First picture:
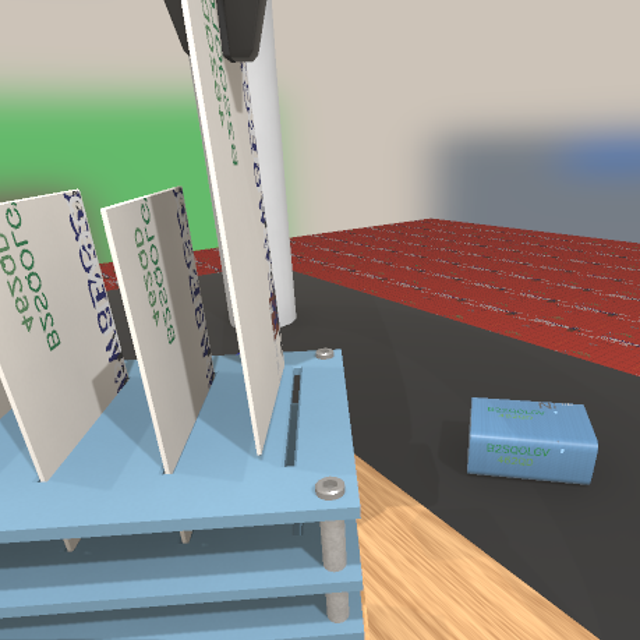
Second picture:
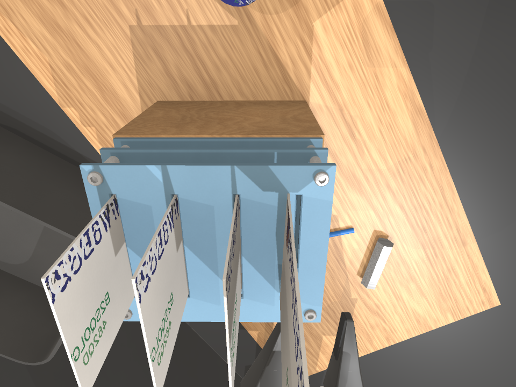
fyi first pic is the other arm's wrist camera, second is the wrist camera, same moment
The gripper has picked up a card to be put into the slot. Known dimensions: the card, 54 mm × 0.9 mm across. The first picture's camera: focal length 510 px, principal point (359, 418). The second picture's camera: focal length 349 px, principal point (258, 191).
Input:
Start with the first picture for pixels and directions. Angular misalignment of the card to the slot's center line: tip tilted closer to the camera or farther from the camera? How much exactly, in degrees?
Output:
1.5° closer
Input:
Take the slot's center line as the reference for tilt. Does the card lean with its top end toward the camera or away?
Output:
away
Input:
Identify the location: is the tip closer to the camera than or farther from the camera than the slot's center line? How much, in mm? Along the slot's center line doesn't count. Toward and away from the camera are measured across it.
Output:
2.2 mm farther
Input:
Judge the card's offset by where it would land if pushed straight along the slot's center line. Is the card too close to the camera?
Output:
No.
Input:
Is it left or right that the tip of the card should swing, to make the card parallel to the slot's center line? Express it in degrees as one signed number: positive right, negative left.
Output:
-1.3
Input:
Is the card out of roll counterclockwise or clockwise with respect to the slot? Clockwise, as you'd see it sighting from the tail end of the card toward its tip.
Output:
clockwise
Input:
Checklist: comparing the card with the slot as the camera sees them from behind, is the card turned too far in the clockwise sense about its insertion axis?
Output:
Yes
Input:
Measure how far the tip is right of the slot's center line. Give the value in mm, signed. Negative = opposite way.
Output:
-5.1
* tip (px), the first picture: (273, 402)
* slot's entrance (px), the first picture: (293, 406)
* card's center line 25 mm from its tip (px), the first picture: (260, 308)
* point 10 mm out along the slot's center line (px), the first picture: (290, 371)
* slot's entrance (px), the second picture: (296, 250)
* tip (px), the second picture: (284, 248)
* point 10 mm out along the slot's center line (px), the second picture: (298, 264)
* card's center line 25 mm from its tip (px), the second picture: (286, 286)
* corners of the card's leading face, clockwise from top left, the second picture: (287, 196), (289, 196), (281, 294), (279, 294)
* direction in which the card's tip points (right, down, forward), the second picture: [0.04, -0.42, 0.91]
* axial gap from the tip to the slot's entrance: 0.8 mm
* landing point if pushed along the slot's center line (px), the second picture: (284, 247)
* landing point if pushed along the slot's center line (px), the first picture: (273, 405)
